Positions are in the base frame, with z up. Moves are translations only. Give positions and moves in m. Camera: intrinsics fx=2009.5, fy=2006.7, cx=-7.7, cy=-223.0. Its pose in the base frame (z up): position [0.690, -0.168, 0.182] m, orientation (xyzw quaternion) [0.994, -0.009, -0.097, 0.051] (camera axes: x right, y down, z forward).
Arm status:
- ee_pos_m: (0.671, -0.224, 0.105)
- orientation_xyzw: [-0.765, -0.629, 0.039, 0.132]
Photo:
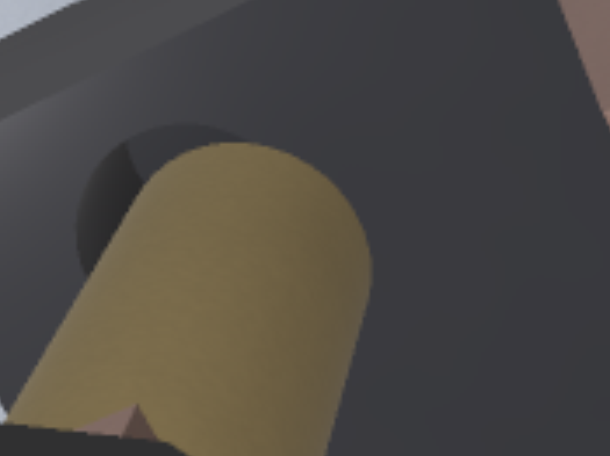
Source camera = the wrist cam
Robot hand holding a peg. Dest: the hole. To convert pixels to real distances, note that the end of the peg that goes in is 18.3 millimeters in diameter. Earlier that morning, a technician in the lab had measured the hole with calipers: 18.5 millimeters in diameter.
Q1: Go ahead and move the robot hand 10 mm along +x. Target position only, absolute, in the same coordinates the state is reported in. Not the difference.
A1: (0.681, -0.224, 0.105)
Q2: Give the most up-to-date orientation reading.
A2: [-0.765, -0.629, 0.039, 0.132]
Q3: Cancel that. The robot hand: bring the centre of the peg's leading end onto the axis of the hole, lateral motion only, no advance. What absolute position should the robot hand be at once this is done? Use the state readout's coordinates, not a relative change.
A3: (0.666, -0.226, 0.105)
